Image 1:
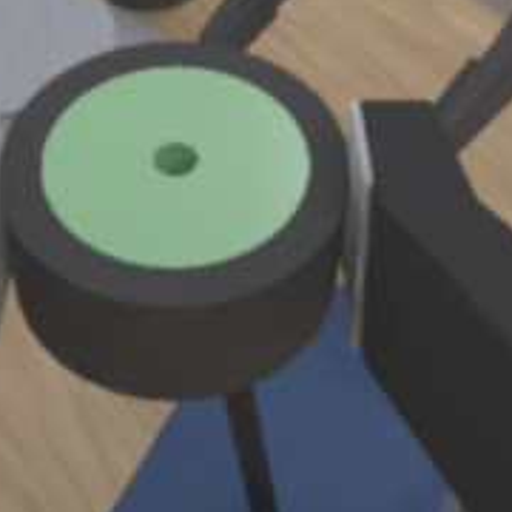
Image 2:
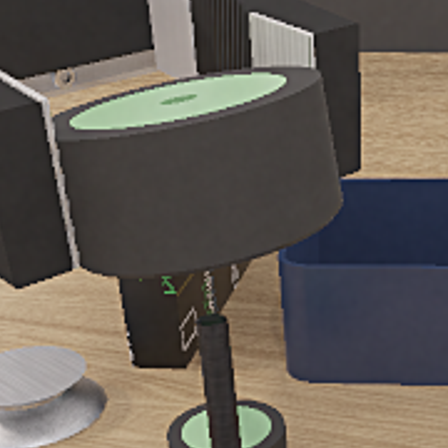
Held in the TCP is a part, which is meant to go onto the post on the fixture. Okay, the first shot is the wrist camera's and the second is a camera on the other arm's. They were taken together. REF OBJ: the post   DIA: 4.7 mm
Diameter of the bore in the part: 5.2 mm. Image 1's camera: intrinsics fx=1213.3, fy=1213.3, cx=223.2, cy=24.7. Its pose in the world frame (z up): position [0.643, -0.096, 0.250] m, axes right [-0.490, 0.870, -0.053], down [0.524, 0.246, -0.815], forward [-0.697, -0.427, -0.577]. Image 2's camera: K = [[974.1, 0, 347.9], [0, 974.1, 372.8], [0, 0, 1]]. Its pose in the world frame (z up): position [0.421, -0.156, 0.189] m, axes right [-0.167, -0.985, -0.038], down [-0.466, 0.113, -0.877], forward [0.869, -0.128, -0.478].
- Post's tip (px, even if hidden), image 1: (216, 291)
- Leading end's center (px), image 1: (176, 260)
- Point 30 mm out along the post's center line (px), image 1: (183, 138)
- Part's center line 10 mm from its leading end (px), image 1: (176, 208)
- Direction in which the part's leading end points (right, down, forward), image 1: [-0.02, 0.75, 0.66]
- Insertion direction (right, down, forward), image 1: [0.12, 0.73, 0.67]
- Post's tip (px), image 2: (211, 317)
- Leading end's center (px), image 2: (209, 228)
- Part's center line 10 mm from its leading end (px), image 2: (193, 160)
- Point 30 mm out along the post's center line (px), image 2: (186, 103)
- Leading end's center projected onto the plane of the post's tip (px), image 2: (218, 307)
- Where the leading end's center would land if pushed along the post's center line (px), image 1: (190, 316)

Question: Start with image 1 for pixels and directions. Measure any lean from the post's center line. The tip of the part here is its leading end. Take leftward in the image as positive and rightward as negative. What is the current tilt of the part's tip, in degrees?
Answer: 8°

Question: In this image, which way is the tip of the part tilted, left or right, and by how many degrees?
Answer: Left, 8 degrees

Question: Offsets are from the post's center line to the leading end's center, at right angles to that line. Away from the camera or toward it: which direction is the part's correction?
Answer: Away from the camera.

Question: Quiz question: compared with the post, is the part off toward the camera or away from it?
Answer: Toward it

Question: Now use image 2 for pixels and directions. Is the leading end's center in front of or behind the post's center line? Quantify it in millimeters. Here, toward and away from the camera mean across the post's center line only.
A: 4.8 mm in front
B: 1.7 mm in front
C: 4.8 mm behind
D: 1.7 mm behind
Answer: C

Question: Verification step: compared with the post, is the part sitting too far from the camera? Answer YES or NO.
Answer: YES

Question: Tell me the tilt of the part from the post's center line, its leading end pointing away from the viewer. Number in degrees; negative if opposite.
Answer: +5

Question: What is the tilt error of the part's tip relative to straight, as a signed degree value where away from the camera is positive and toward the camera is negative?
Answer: +5°
